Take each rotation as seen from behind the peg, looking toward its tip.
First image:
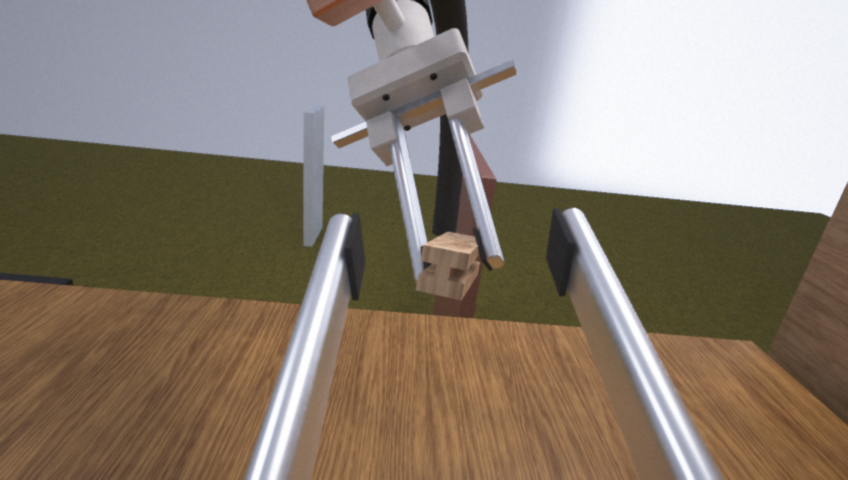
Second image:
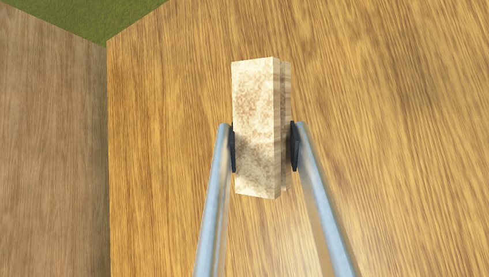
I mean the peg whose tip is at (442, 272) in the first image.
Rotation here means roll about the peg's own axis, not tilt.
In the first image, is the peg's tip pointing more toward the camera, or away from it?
toward
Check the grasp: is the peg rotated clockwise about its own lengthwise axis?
no
